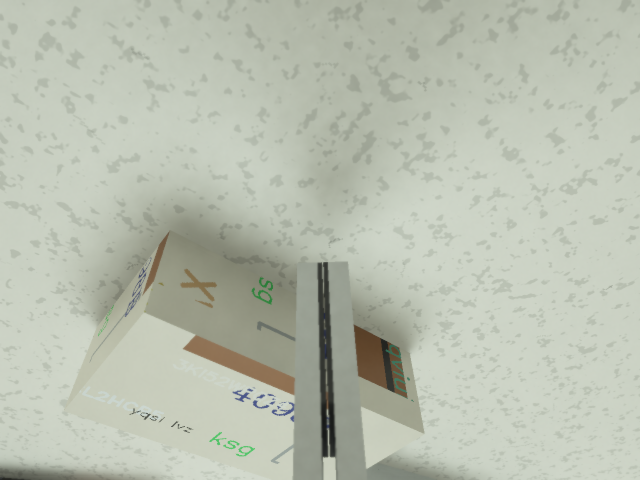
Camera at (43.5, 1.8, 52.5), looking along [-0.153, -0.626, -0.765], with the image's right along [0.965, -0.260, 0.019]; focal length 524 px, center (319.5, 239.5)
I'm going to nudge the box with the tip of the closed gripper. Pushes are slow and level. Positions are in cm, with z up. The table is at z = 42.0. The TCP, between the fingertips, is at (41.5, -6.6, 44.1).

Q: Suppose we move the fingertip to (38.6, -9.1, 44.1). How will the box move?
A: It slides, and turns counterclockwise by about 15° (seen from above).

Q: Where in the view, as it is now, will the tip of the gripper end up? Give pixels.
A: (242, 375)

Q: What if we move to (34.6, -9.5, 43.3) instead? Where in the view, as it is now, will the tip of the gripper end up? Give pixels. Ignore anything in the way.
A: (121, 383)
